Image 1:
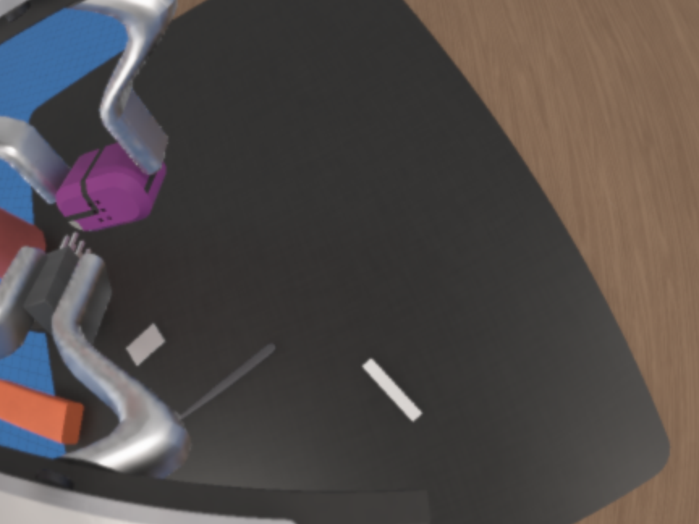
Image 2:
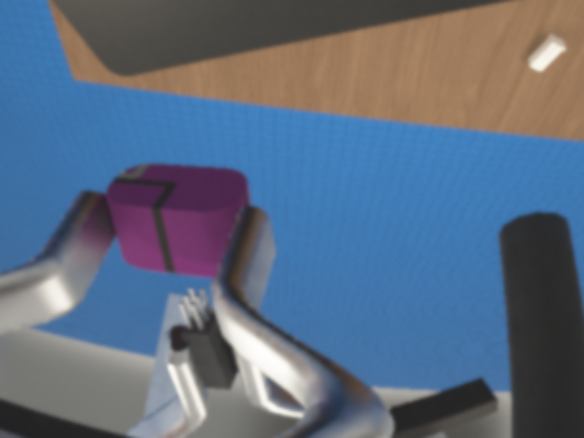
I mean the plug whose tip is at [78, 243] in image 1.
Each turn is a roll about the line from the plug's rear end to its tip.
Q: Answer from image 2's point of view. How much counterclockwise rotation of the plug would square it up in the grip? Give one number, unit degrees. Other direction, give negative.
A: 26
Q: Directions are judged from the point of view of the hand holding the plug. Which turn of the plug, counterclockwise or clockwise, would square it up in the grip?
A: clockwise
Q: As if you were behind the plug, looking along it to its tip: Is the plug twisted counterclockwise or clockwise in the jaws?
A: counterclockwise
